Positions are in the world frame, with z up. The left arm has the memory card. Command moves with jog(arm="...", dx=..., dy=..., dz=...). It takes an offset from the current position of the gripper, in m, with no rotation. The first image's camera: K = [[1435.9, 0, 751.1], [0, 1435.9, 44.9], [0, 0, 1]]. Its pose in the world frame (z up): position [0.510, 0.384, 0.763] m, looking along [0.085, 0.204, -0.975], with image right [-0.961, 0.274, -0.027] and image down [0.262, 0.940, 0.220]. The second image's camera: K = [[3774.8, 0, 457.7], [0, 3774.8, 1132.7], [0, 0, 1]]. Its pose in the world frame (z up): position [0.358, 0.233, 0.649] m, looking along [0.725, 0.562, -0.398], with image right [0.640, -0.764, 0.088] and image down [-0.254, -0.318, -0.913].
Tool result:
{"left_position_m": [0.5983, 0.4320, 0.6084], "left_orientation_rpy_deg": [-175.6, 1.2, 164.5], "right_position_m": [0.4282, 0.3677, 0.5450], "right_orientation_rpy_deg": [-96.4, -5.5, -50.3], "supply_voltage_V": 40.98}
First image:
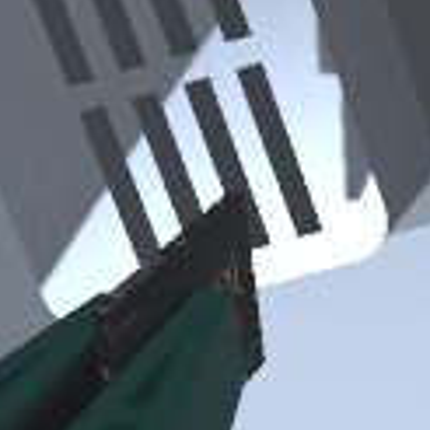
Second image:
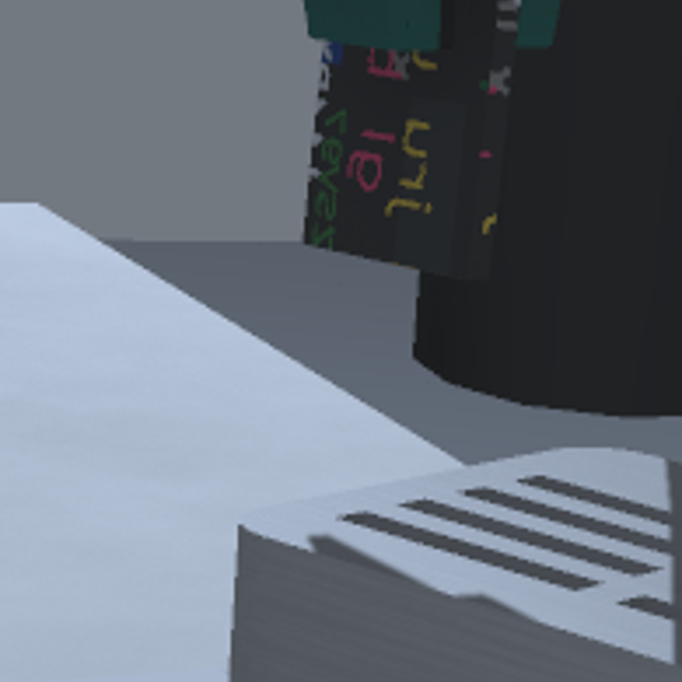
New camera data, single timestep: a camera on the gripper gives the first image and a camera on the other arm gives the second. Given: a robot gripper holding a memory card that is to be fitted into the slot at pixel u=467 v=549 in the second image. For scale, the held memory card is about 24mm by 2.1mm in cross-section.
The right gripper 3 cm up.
jog(arm="right", dx=0.0000, dy=0.0000, dz=0.0300)

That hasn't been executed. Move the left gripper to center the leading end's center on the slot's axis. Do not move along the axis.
jog(arm="left", dx=-0.0004, dy=-0.0107, dz=0.0000)

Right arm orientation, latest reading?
[-96.4, -5.5, -50.3]
